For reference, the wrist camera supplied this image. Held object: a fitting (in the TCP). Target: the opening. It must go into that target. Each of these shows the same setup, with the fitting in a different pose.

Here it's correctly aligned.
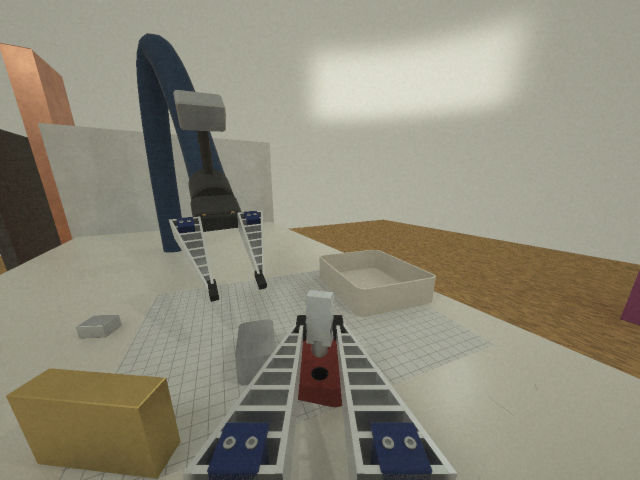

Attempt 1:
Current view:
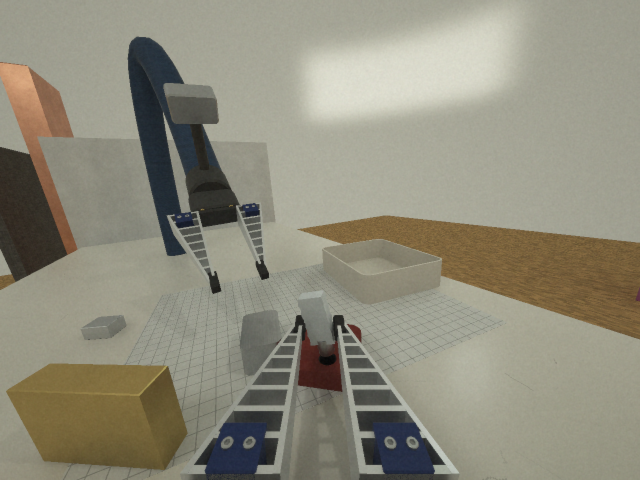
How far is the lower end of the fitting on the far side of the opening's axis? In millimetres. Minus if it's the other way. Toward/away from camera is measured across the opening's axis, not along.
2
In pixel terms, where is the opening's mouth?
[327, 358]

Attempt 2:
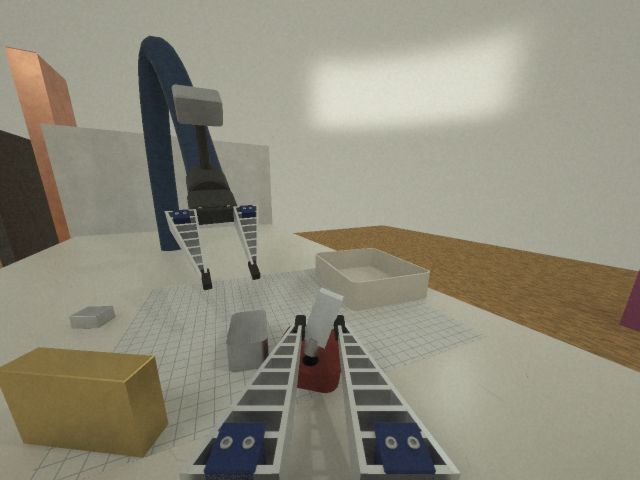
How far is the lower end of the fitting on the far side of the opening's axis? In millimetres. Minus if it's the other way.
-5
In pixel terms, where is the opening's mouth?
[310, 359]

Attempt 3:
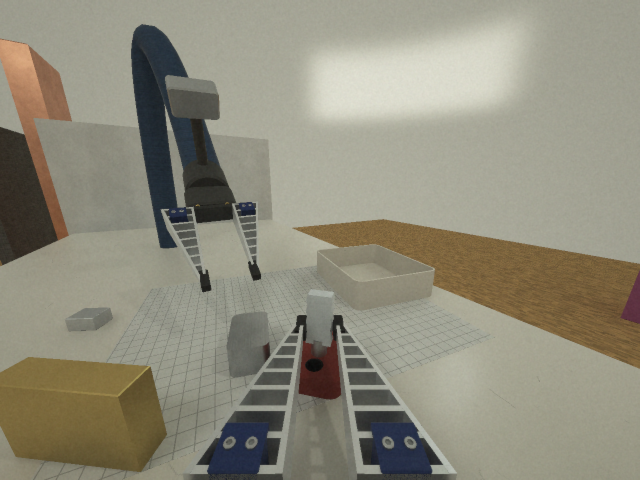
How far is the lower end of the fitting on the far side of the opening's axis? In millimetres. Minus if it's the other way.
3
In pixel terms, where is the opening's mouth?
[314, 364]

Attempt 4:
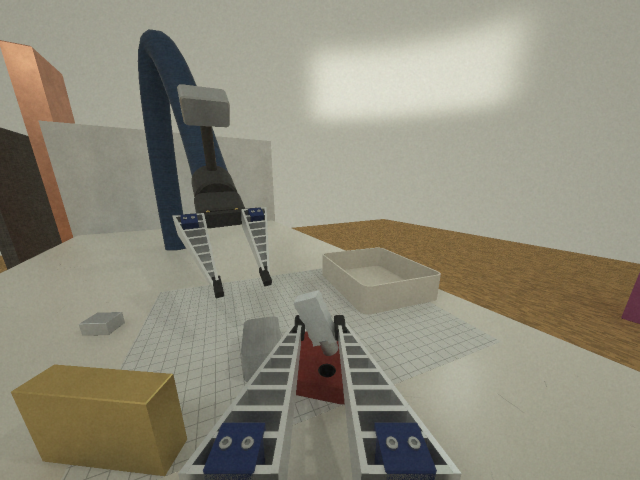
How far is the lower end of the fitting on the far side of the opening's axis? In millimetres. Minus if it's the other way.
1
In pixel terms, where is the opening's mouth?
[326, 370]

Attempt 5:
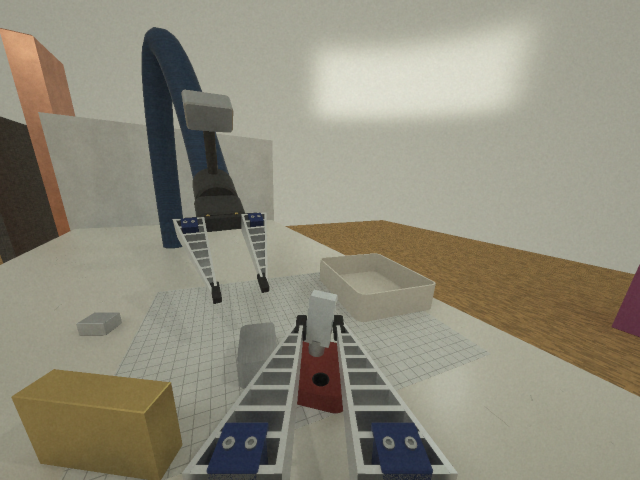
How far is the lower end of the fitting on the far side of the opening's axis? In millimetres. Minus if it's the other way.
0
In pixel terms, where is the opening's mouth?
[320, 379]

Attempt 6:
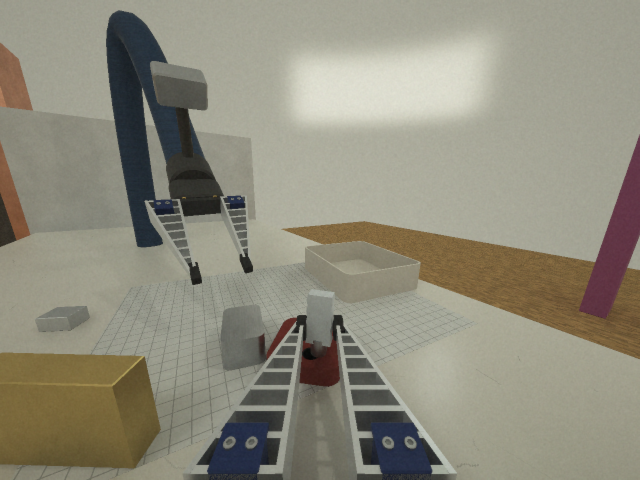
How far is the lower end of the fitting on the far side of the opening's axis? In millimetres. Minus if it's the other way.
0
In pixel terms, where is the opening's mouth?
[311, 353]

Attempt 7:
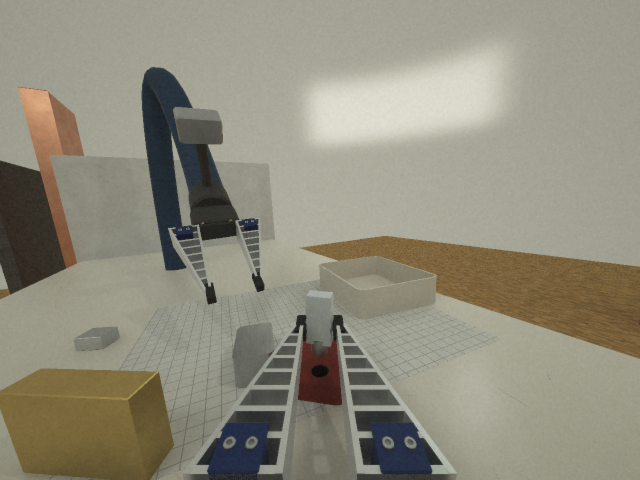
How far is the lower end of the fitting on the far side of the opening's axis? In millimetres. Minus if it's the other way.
4
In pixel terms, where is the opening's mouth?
[319, 370]
